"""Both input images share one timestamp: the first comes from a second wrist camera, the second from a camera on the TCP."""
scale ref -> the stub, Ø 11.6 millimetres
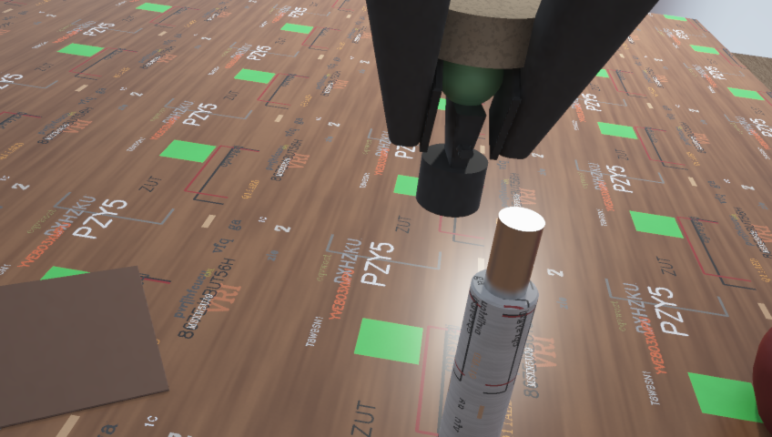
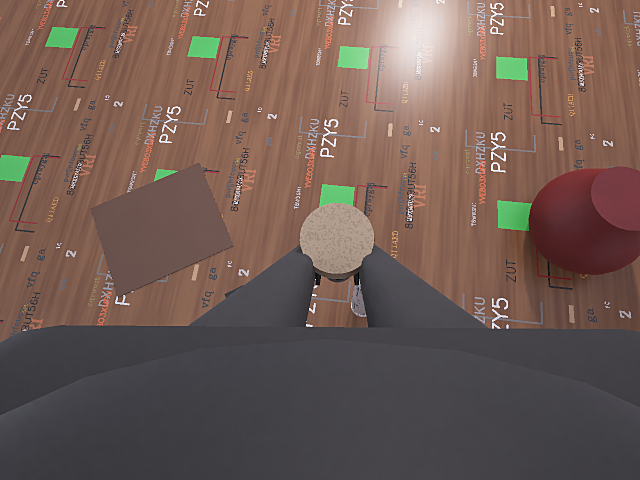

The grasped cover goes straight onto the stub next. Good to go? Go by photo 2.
No. Shift the grasped cover 19.2 mm right. Then push it straight on.
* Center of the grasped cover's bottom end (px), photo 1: (447, 201)
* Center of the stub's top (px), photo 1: (521, 218)
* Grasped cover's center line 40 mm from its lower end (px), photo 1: (475, 43)
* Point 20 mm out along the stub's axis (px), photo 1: (539, 146)
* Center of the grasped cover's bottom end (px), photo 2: (337, 267)
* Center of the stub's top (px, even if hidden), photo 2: (375, 268)
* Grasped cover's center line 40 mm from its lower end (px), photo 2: (337, 244)
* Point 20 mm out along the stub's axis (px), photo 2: (378, 258)
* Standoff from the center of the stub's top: 2.7 mm
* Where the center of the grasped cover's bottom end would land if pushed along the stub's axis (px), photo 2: (337, 268)
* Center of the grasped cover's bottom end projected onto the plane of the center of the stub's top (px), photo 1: (445, 210)
